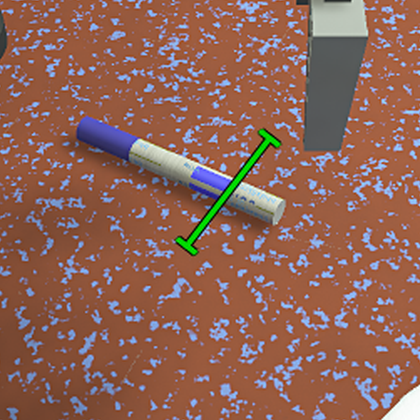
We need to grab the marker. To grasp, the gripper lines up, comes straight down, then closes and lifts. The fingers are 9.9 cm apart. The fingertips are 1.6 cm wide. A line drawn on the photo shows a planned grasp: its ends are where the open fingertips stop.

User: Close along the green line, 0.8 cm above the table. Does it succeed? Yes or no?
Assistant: Yes
